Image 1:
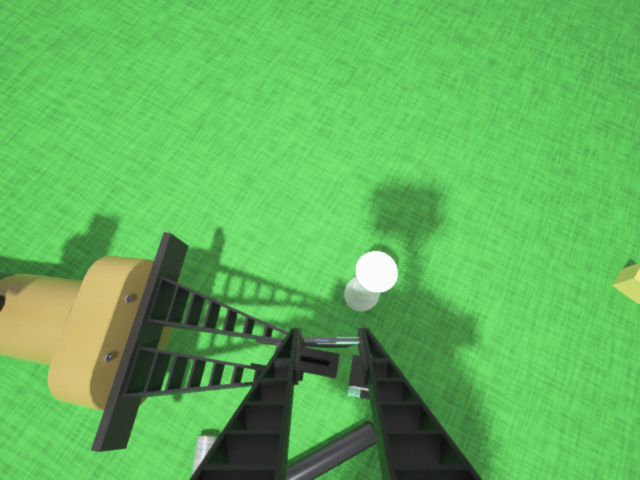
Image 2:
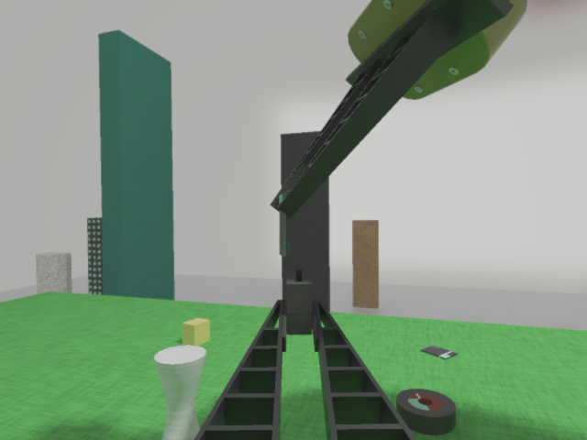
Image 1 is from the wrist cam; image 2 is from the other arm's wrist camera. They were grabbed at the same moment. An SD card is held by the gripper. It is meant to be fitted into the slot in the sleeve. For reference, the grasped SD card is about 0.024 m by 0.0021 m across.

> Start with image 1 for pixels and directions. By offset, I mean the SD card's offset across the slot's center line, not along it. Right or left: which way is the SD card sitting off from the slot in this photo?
right
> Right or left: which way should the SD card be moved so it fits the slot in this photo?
left
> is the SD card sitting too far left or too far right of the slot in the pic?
too far right
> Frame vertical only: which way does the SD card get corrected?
Toward the bottom
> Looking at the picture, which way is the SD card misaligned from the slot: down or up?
Up
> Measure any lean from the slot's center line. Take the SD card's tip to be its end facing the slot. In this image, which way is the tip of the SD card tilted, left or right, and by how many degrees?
Left, 8 degrees
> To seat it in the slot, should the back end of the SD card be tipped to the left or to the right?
left
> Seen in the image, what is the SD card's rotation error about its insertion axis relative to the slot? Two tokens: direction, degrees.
anticlockwise 11
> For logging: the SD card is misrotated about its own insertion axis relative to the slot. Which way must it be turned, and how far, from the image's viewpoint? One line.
clockwise 11 degrees
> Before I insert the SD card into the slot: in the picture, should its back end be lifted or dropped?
Lifted
